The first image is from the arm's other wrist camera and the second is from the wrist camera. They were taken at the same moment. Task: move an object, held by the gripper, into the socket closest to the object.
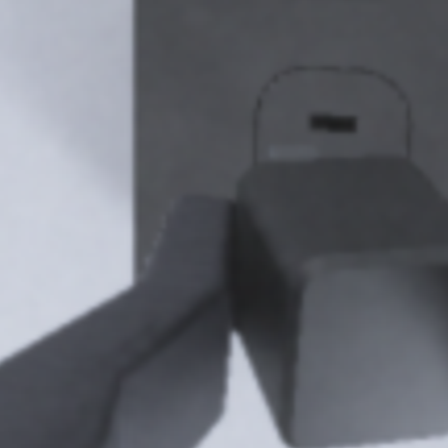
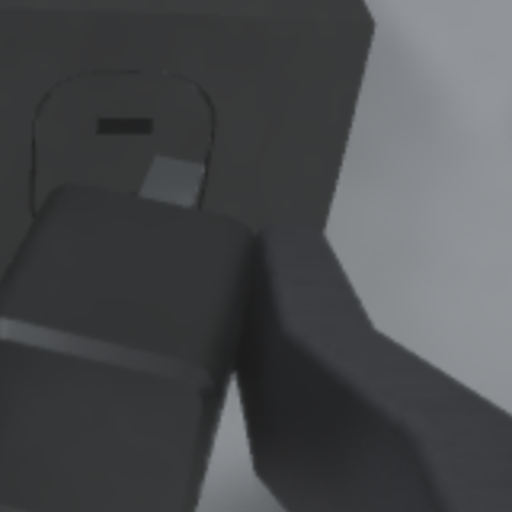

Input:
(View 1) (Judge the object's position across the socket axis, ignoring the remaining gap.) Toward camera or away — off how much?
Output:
1.9 mm away from the camera.

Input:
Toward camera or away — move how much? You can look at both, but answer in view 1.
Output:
1.9 mm toward the camera.

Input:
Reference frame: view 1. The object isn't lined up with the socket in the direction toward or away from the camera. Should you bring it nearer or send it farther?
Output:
Nearer

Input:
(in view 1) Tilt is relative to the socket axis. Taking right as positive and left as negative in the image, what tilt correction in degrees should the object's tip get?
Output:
19°

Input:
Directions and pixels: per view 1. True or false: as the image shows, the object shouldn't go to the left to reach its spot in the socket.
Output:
True

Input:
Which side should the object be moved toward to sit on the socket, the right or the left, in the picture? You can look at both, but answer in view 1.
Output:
right

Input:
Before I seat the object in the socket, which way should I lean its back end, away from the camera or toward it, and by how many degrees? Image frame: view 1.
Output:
Toward the camera, by 3 degrees.

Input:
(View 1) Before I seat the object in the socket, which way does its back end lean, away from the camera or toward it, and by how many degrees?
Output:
Away from the camera, by 3 degrees.

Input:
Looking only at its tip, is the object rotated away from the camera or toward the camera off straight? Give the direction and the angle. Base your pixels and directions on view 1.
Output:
Toward the camera, 3°
